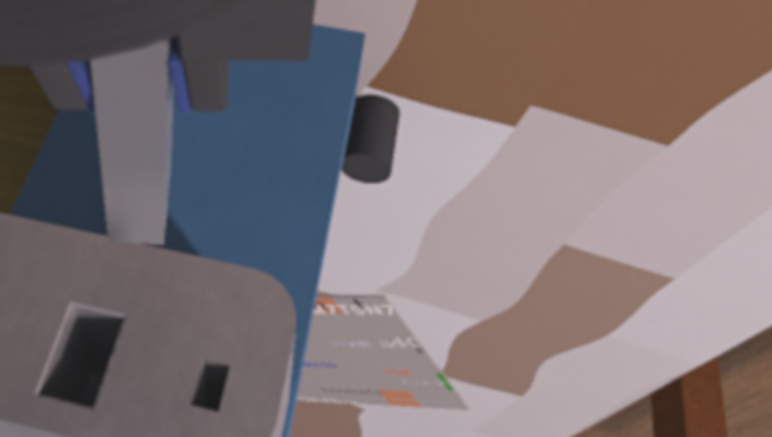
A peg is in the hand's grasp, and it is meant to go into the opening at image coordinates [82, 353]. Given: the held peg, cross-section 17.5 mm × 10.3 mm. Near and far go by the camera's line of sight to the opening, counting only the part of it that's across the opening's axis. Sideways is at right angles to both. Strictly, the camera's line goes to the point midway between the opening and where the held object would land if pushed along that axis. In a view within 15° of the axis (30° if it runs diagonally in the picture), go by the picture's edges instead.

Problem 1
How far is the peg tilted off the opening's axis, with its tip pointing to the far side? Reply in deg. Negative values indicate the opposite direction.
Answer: 5
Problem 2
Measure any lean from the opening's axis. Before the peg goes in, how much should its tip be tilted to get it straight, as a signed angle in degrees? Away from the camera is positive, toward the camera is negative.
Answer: -5°
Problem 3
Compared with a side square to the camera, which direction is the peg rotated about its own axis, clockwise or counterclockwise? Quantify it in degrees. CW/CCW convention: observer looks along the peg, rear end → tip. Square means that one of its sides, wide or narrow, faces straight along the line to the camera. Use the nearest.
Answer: Clockwise, 7°
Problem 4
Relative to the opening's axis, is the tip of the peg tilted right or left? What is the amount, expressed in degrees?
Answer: Left, 3°
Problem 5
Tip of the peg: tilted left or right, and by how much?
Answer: Left by 3°
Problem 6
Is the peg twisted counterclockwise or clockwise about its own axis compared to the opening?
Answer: Counterclockwise
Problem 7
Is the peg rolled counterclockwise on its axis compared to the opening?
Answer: Yes
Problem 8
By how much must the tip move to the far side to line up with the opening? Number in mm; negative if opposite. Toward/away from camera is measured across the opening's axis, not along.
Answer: -11.0
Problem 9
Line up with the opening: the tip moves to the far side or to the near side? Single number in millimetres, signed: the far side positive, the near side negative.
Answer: -11.0
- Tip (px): (140, 200)
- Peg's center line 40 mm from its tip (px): (138, 87)
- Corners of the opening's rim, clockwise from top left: (72, 304), (123, 316), (93, 407), (37, 393)
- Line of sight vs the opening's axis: 23°
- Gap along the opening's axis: 34.1 mm
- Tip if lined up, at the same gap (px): (55, 282)
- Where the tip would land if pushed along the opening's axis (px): (155, 278)
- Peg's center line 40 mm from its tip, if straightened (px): (117, 72)
